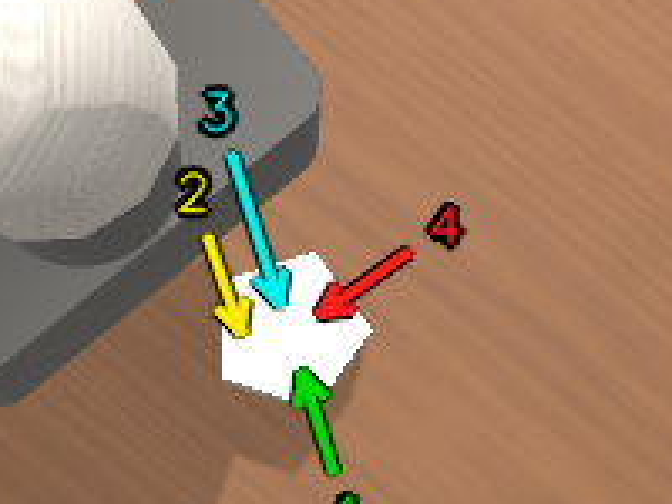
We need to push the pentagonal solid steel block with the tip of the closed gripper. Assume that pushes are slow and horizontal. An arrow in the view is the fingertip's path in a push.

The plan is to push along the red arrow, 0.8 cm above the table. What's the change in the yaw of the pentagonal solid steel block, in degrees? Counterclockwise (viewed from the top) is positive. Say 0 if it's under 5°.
0
